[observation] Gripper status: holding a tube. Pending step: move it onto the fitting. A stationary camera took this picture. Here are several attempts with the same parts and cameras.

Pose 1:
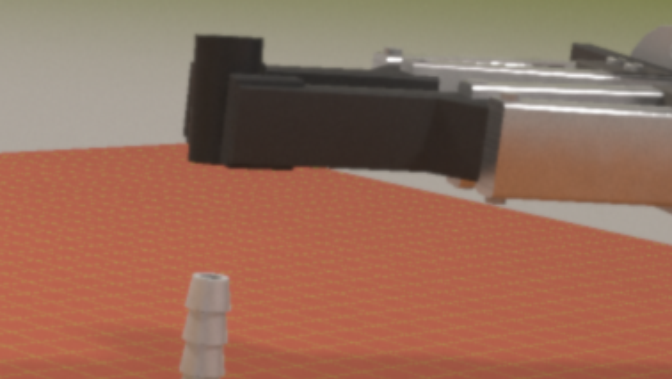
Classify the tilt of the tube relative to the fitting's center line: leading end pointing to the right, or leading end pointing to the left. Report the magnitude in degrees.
2 degrees right

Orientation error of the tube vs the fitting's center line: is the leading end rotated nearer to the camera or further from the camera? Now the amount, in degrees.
4 degrees nearer
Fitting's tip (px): (210, 276)
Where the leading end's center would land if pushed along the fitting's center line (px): (211, 274)
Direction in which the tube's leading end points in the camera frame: [-0.05, 0.99, 0.10]

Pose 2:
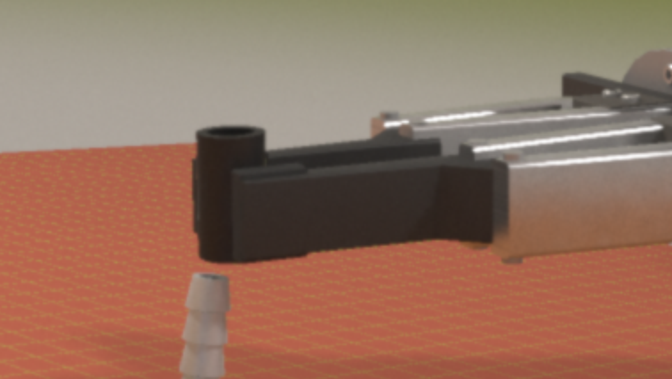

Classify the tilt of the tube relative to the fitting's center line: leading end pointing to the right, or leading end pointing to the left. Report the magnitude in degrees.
6 degrees right

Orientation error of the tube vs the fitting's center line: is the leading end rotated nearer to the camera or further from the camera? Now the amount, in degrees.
3 degrees further
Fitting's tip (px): (210, 276)
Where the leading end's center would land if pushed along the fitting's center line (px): (230, 279)
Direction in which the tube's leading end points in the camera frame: [0.04, 0.98, 0.21]

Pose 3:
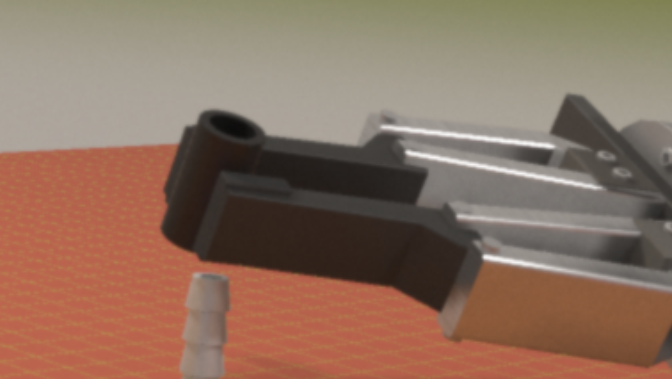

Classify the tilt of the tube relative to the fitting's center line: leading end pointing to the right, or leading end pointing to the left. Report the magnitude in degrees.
13 degrees left

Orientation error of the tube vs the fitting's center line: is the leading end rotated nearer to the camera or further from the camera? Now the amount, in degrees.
16 degrees further
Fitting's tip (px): (210, 276)
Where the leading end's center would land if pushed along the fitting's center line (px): (189, 277)
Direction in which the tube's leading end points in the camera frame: [-0.27, 0.85, 0.45]

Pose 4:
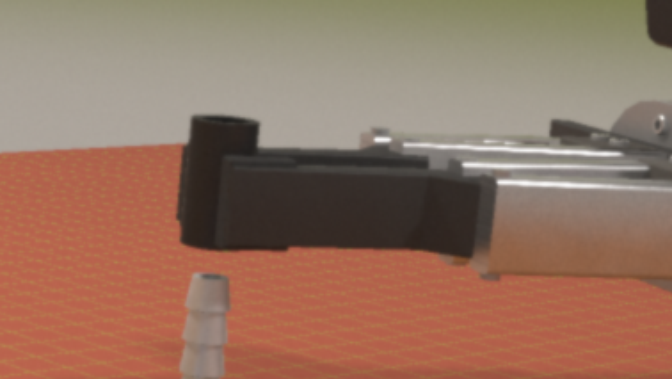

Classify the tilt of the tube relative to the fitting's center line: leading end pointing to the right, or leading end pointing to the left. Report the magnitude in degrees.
0 degrees

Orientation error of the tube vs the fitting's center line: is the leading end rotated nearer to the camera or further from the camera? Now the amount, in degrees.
0 degrees
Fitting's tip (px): (210, 276)
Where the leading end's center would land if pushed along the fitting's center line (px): (210, 276)
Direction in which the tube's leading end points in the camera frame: [-0.08, 0.98, 0.17]

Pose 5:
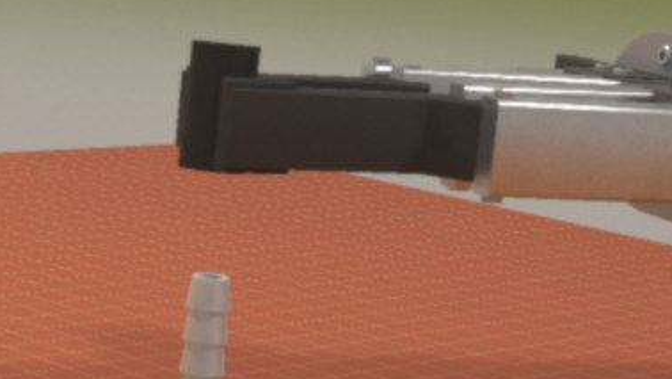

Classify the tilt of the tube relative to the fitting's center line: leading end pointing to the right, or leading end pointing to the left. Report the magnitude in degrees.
1 degree left

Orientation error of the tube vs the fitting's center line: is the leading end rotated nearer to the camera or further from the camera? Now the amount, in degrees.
5 degrees nearer
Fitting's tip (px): (210, 276)
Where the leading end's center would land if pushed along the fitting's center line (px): (201, 276)
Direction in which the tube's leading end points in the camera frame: [-0.11, 0.99, 0.08]
